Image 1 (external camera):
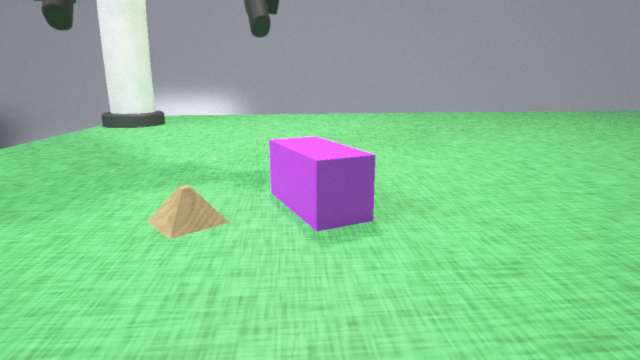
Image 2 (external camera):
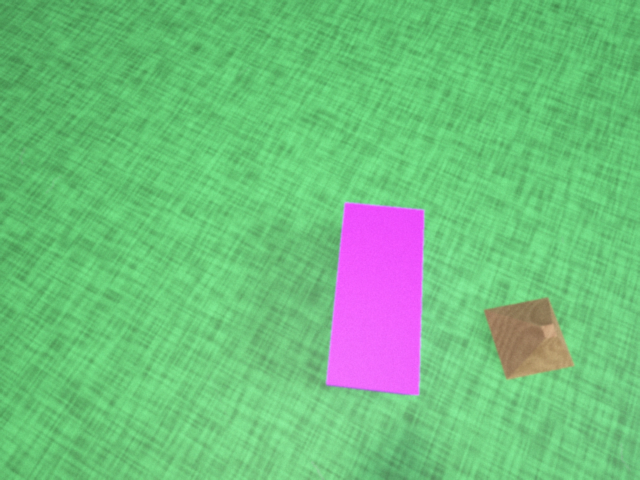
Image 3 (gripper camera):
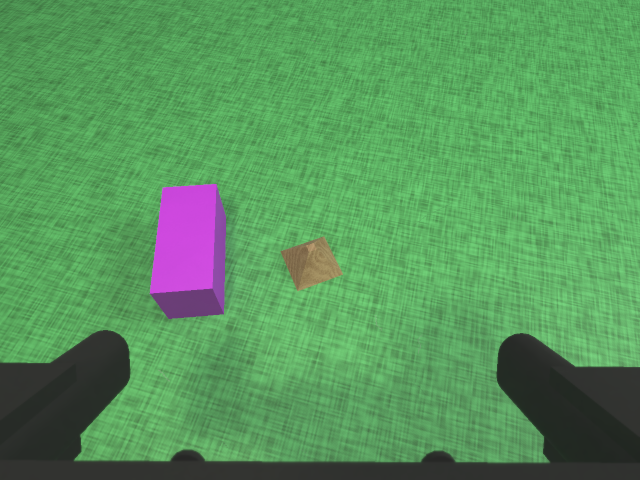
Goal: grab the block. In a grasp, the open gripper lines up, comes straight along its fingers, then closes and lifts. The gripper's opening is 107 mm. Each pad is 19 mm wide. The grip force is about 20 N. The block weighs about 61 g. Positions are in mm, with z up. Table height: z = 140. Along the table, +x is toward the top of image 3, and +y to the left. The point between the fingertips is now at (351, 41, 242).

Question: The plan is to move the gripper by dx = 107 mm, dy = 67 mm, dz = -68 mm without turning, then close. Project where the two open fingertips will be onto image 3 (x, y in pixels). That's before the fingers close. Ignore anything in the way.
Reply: (97, 205) and (290, 207)

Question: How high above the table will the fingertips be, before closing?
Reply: 33 mm

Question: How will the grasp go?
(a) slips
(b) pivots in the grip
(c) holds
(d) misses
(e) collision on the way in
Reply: c

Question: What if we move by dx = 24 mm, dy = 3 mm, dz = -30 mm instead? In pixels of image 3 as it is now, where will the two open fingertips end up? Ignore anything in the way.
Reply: (165, 320) and (445, 322)

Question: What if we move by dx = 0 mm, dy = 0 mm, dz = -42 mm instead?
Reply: (171, 393) and (455, 395)
